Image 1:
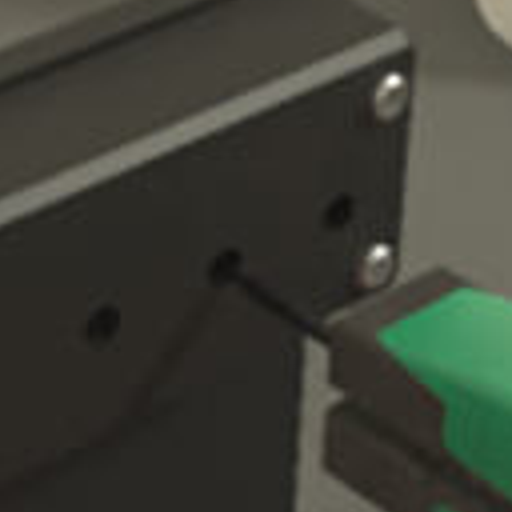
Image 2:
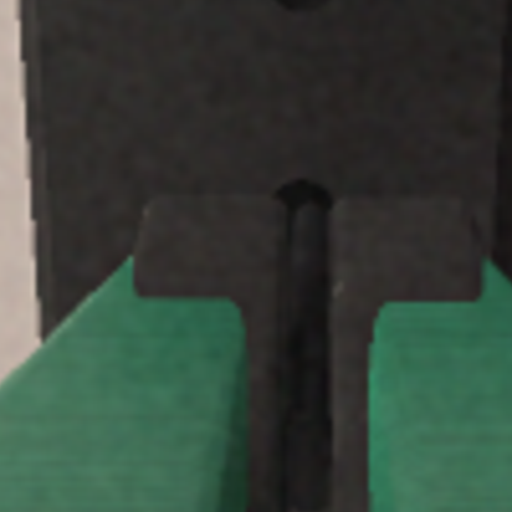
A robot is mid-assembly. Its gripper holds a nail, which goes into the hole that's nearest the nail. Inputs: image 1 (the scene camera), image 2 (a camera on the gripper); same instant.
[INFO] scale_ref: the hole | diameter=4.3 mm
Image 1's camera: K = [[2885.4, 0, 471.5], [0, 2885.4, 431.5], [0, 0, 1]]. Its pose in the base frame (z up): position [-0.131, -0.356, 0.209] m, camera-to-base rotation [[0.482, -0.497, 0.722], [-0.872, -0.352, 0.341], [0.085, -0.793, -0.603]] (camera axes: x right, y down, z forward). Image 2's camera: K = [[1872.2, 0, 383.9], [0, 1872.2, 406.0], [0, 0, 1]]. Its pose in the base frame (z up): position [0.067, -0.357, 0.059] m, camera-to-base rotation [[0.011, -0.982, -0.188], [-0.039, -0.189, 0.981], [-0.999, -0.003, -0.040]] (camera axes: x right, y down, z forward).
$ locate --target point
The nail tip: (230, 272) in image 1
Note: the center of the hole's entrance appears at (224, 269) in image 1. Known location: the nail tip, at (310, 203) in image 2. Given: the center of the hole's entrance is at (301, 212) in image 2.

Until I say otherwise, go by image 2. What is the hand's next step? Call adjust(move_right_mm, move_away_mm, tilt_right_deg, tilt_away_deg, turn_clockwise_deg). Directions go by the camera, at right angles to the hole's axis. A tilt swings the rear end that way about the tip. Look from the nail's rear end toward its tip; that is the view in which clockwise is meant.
adjust(-0.6, 0.7, 0, 0, 0)
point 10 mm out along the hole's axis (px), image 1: (299, 317)
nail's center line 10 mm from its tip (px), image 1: (305, 320)
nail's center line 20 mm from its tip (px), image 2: (309, 332)
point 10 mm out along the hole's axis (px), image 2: (300, 271)
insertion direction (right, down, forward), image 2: [-0.03, -0.43, 0.90]
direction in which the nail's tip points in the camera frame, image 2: [-0.03, -0.43, 0.90]
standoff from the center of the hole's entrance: 0.2 mm
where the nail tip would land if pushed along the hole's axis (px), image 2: (310, 202)
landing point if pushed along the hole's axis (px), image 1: (229, 271)
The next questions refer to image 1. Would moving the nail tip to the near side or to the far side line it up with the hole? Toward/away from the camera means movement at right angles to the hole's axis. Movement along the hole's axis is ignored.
near side
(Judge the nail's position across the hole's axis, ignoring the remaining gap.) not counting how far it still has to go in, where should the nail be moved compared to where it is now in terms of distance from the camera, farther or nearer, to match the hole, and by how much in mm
nearer, 0.9 mm
